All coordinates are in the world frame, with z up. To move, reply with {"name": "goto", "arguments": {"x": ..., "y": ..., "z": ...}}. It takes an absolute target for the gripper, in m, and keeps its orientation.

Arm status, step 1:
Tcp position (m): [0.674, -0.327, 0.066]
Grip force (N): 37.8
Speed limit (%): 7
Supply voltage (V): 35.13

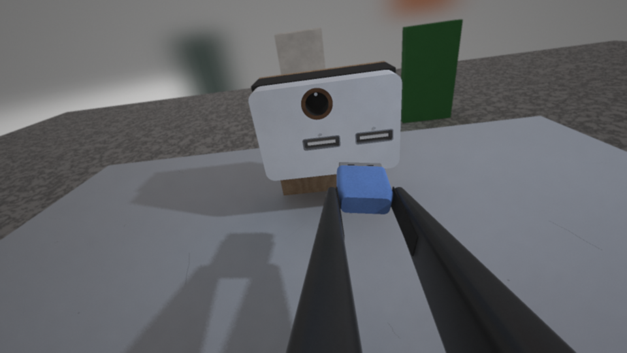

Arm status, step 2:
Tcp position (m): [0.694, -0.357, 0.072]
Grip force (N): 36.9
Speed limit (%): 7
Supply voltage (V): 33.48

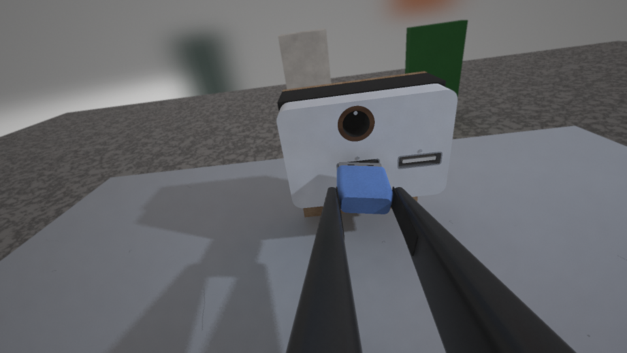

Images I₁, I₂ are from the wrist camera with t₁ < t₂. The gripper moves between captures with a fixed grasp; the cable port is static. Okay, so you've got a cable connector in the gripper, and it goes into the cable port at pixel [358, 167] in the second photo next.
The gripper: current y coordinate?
-0.357 m
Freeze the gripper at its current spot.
{"name": "goto", "arguments": {"x": 0.694, "y": -0.357, "z": 0.072}}
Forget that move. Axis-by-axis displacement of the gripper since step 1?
[0.020, -0.030, 0.006]
